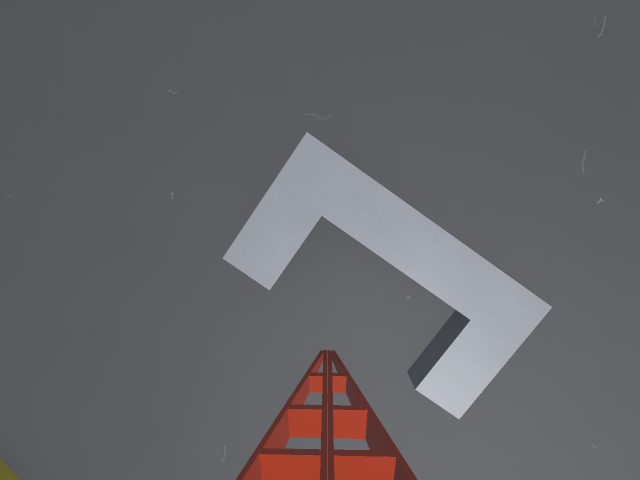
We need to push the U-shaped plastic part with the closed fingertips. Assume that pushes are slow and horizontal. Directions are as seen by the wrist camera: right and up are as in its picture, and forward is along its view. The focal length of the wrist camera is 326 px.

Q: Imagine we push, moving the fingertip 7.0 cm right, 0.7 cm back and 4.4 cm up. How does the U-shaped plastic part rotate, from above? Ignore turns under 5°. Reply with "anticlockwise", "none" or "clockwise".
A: anticlockwise

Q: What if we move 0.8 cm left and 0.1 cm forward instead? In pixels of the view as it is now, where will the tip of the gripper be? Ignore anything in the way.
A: (311, 352)

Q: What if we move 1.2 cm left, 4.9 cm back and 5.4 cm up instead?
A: (294, 241)

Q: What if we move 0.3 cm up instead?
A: (327, 346)
